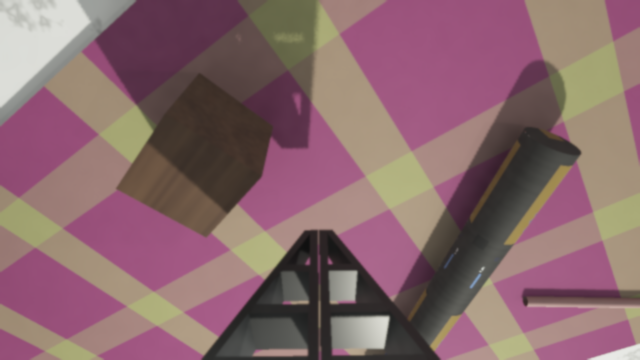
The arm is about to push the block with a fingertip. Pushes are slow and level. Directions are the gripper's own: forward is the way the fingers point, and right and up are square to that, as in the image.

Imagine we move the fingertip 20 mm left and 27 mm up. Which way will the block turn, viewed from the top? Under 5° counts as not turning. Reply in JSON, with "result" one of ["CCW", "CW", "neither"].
{"result": "CCW"}
